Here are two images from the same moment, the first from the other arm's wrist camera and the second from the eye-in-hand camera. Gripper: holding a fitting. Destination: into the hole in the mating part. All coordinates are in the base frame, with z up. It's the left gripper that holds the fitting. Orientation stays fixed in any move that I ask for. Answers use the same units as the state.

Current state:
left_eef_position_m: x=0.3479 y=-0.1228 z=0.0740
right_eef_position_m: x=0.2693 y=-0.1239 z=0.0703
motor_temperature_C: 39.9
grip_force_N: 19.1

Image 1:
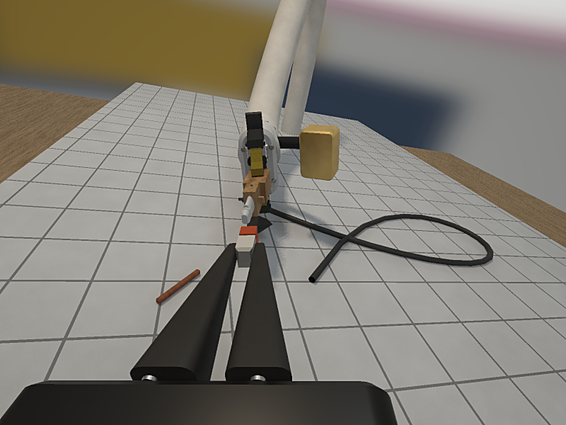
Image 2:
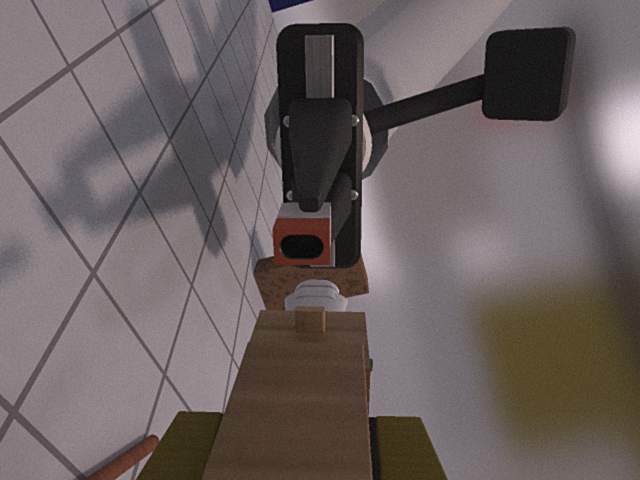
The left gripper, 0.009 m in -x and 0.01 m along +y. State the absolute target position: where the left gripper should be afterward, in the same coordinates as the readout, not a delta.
x=0.3389 y=-0.1128 z=0.0740

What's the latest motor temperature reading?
39.9 C
